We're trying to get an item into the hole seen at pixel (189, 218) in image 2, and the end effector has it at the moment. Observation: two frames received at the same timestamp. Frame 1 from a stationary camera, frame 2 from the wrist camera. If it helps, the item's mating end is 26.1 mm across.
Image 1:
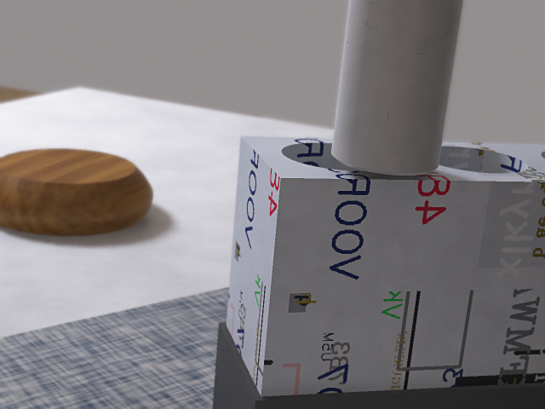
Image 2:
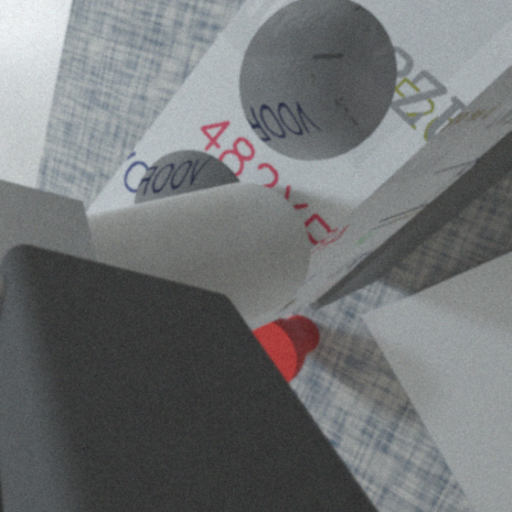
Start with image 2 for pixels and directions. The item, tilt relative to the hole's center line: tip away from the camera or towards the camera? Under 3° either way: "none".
none
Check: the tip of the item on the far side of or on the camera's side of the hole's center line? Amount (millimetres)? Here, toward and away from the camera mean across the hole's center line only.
12.5 mm to the camera's side
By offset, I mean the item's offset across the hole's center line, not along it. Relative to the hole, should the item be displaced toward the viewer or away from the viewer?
Away from the viewer
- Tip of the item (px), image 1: (384, 162)
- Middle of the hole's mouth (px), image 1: (338, 156)
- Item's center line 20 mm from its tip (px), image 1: (395, 81)
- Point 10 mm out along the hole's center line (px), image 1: (342, 117)
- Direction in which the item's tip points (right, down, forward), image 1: [-0.10, 0.95, 0.29]
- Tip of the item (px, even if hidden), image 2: (248, 247)
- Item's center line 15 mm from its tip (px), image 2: (206, 261)
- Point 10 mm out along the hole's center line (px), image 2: (161, 226)
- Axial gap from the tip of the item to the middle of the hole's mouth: 2.0 mm
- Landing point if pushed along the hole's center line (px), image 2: (253, 245)
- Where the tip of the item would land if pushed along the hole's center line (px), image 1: (383, 170)
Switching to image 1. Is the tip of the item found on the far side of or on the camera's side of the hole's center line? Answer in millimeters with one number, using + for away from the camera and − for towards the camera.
-10.3
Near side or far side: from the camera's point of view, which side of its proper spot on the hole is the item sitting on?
Near side
